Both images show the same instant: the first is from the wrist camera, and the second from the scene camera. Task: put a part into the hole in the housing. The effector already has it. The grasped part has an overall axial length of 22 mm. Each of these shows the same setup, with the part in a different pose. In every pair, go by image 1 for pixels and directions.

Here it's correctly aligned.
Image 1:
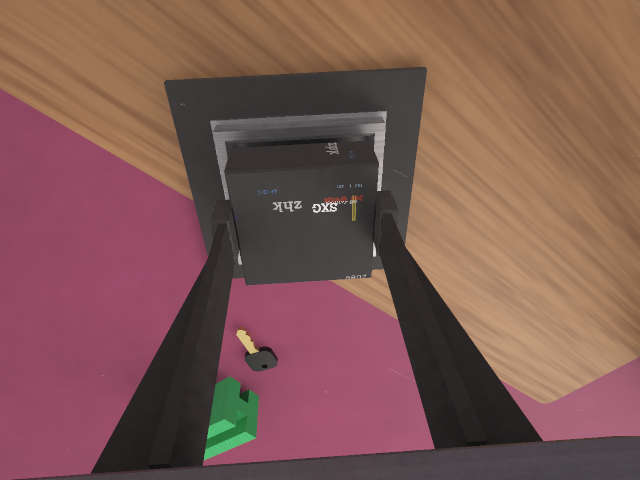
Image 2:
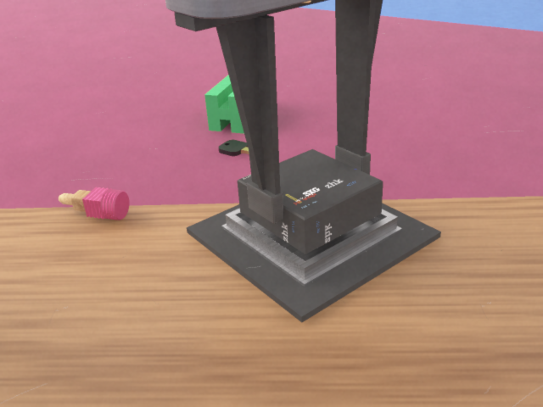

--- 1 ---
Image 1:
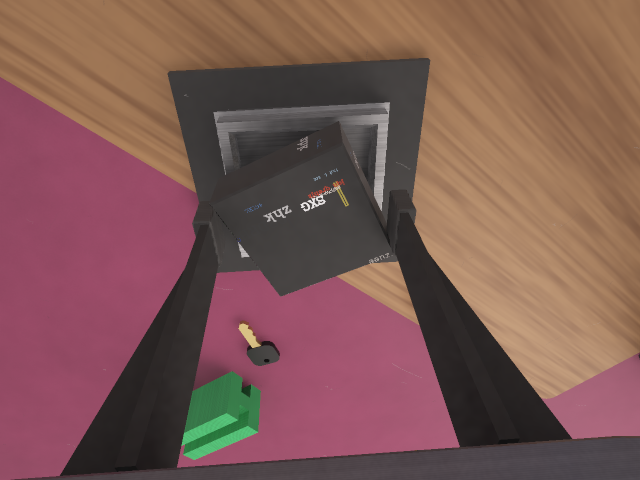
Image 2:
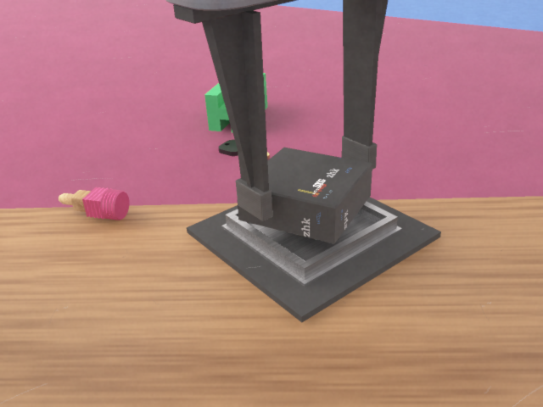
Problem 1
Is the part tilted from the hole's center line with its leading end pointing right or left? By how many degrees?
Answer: 2° right

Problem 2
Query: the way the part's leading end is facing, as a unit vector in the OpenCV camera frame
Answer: [-0.01, -0.60, 0.80]

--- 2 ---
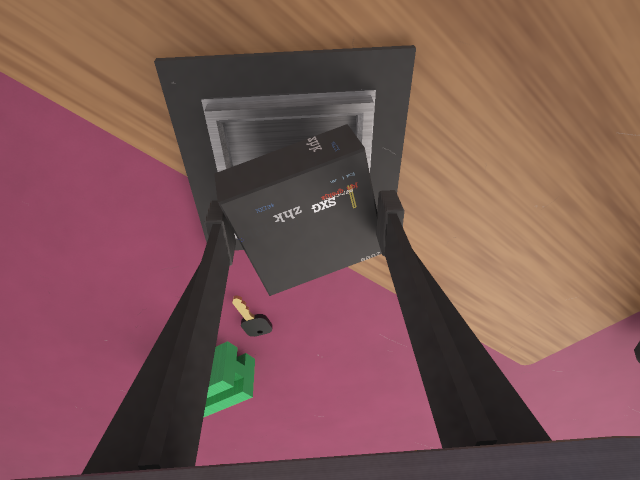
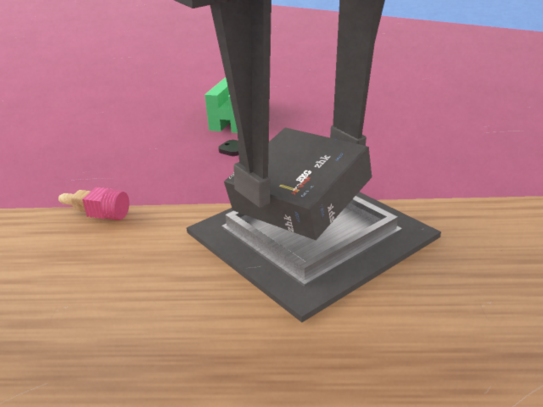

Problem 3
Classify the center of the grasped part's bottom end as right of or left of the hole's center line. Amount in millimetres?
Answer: 2.0 mm right

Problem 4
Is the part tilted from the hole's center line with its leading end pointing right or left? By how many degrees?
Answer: 11° left

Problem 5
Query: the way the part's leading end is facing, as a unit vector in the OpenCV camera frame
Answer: [-0.25, -0.63, 0.73]

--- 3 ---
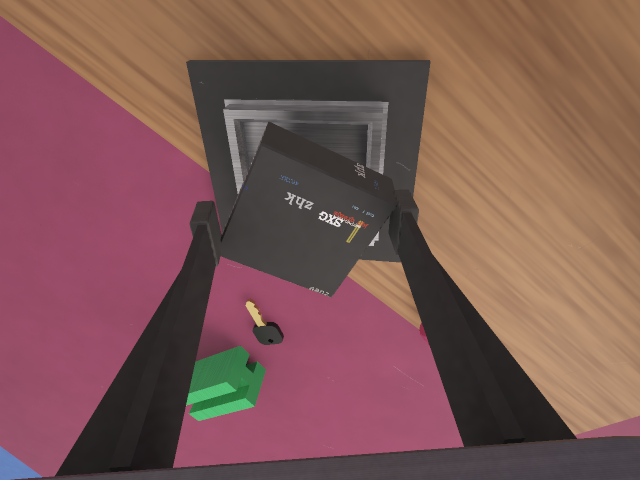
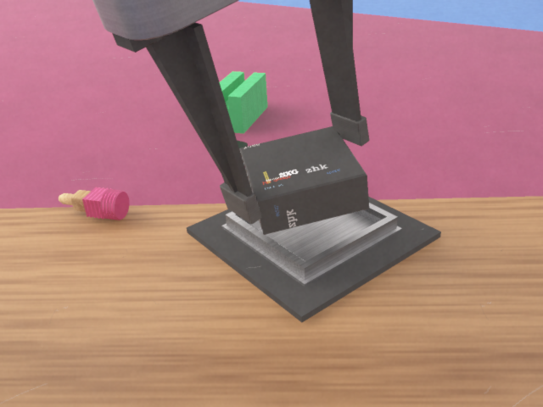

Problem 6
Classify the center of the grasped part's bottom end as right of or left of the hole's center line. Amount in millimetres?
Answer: 2.9 mm right

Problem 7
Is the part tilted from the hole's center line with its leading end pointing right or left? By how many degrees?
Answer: 7° left

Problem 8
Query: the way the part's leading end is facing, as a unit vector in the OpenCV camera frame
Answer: [0.04, -0.60, 0.80]

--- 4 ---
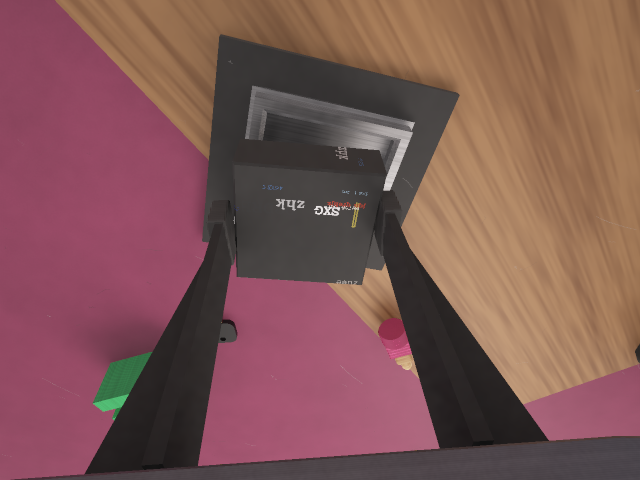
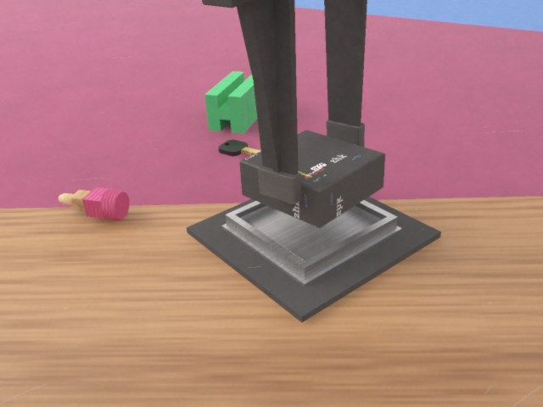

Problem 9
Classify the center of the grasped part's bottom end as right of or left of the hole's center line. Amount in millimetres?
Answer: 5.9 mm left

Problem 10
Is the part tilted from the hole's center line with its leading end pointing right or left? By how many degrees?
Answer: 2° right

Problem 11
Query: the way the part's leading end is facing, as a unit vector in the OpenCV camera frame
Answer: [0.00, -0.61, 0.79]

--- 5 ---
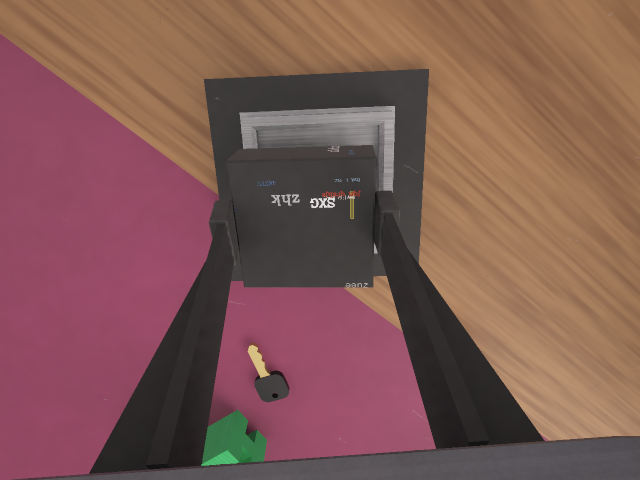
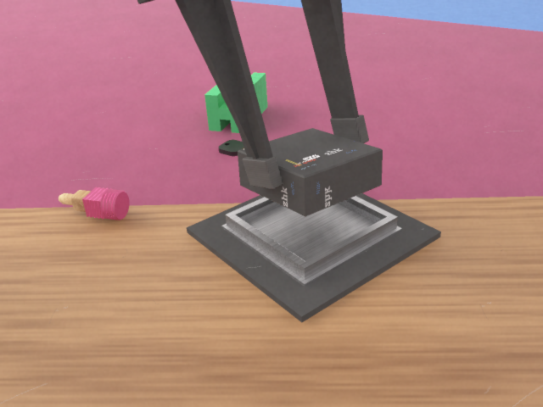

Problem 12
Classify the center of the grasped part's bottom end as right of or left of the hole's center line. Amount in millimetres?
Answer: 5.1 mm left

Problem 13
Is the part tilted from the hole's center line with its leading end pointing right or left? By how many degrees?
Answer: 4° right

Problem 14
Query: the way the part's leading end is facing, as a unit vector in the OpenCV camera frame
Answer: [0.08, -0.42, 0.90]
